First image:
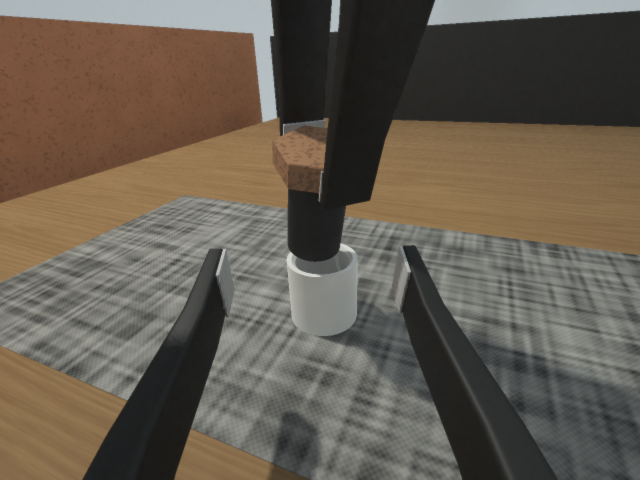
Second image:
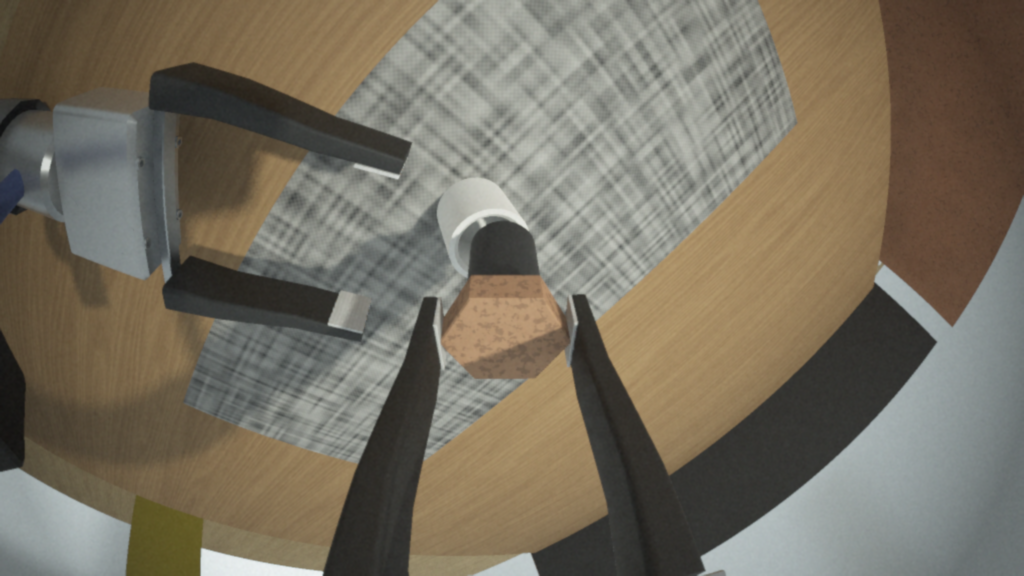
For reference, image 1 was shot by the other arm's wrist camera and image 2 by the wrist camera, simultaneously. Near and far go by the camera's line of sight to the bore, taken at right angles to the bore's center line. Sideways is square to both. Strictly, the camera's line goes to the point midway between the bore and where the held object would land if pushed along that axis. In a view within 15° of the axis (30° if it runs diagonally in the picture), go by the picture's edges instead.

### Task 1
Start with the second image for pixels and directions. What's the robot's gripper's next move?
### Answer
Tilt the gripped round peg's rear end 14 degrees right and 6 degrees away from the camera, pivoting on its tip. Move the gripped round peg 5 mm left and 1 mm away from the camera. Then slide it straight in.
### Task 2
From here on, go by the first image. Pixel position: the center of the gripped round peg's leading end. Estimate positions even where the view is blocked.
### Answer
(313, 245)
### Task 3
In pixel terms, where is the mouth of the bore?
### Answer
(322, 257)
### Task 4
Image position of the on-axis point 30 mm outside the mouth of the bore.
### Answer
(320, 207)
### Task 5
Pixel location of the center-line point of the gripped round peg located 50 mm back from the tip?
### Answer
(320, 166)
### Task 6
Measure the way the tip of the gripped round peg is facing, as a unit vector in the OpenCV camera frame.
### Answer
[-0.07, 0.75, 0.66]
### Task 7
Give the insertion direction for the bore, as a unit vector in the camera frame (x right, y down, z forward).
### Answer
[0.04, 0.89, 0.46]
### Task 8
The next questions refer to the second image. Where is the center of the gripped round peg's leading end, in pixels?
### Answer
(503, 247)
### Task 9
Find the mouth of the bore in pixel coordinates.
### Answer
(490, 246)
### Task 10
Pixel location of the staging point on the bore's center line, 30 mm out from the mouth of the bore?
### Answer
(509, 284)
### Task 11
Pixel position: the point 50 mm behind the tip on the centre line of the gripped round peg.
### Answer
(505, 322)
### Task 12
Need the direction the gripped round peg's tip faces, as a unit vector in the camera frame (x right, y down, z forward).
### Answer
[-0.03, -0.62, 0.79]
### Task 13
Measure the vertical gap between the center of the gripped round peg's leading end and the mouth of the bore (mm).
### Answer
6 mm
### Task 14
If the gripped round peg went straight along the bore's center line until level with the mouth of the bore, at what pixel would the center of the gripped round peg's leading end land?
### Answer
(499, 240)
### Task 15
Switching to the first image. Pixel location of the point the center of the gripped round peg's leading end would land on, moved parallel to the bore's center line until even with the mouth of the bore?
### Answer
(314, 255)
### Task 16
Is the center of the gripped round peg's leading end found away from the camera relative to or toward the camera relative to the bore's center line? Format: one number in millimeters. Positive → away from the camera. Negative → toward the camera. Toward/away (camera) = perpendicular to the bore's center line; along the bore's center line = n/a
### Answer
3
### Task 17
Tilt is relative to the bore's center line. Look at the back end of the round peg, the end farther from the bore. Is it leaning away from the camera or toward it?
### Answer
Toward it
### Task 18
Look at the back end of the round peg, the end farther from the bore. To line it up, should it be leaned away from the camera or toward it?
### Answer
Away
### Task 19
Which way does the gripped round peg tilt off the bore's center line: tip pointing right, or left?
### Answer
left
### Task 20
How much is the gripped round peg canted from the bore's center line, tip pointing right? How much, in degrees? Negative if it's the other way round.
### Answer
-6
